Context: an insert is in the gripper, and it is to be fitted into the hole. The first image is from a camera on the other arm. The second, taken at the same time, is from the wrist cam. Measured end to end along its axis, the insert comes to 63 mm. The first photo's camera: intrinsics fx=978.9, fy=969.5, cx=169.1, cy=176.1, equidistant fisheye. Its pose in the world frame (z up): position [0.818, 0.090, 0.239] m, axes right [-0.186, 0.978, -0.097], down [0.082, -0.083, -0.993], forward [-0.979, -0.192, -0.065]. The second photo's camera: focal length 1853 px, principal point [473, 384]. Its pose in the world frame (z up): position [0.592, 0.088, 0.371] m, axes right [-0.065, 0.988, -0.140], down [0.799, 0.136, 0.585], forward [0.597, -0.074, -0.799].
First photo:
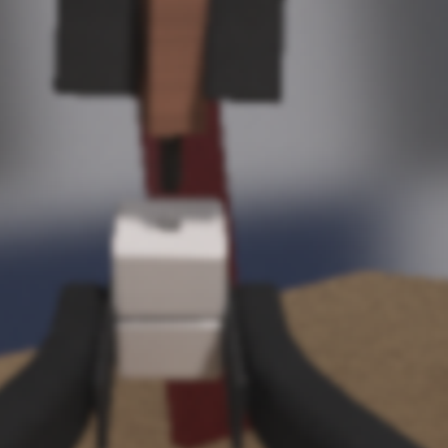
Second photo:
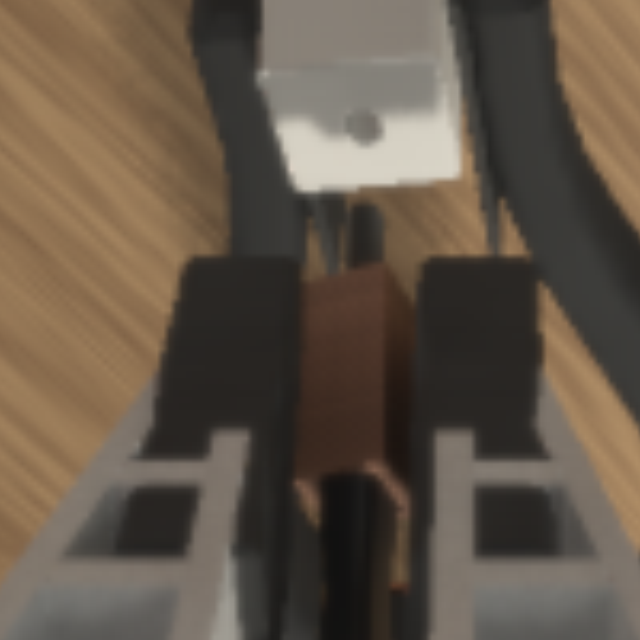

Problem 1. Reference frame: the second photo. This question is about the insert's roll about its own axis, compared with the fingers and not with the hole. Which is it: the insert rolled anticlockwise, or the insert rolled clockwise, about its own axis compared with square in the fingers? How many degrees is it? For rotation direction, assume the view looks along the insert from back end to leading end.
Can't tell exactly from this view: probably between 22° clockwise and 28° anticlockwise. A closer look or another angle would help.

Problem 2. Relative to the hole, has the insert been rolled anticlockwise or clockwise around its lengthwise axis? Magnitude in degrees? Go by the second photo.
Unclear from this view: probably between 23° clockwise and 28° anticlockwise. I'd look again from closer, or from another side.

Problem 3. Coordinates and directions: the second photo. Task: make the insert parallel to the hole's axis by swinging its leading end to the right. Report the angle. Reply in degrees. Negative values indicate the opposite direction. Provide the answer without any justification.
0

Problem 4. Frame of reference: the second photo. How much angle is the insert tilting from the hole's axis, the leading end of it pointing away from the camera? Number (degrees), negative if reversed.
3

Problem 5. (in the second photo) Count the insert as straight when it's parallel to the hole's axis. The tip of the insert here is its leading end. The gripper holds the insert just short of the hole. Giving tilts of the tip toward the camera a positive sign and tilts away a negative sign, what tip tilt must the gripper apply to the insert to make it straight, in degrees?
+3°

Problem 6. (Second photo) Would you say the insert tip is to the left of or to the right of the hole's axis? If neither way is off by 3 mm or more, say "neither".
neither

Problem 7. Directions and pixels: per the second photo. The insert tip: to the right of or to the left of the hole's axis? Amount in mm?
0.6 mm right

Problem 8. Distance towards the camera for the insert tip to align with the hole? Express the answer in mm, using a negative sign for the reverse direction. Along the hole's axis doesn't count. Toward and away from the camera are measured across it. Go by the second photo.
3.0
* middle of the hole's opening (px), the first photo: [169, 225]
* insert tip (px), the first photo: [169, 188]
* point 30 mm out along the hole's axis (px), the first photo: [169, 34]
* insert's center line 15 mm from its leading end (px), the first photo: [171, 89]
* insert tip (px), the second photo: [366, 216]
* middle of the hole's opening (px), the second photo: [362, 129]
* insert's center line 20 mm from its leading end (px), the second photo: [361, 393]
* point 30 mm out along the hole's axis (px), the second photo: [352, 404]
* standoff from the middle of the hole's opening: 7.8 mm
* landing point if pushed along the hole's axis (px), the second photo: [368, 150]
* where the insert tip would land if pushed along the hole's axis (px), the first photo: [169, 235]

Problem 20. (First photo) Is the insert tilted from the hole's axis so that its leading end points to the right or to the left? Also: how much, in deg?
1° left
